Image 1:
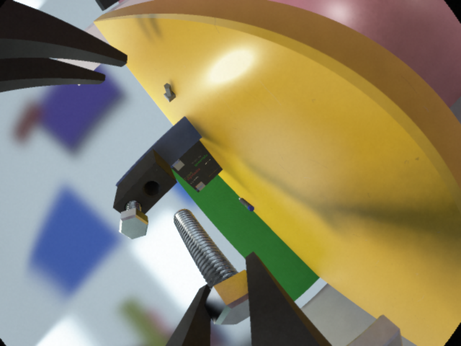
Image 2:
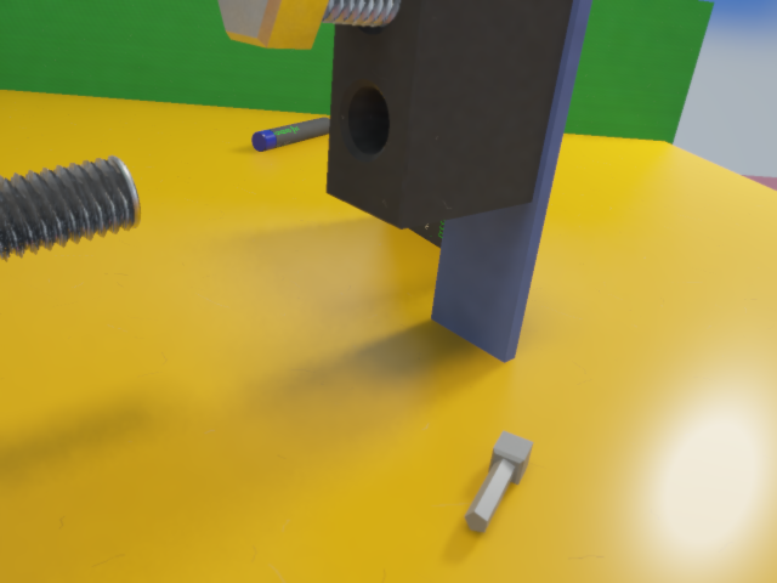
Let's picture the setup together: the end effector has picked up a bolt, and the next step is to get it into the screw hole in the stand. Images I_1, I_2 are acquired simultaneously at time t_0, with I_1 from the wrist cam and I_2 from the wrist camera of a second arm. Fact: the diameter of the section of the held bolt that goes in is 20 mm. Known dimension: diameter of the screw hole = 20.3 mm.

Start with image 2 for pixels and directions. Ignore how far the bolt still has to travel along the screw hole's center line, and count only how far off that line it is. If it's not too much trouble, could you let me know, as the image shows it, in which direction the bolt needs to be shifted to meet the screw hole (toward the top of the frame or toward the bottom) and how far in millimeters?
Toward the top of the frame, 13 mm

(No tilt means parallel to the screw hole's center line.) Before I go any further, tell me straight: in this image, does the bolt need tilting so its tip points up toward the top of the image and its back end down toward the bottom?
No

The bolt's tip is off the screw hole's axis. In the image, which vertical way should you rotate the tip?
Down

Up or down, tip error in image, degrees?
Up 6°

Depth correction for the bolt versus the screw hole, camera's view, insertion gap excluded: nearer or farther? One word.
nearer
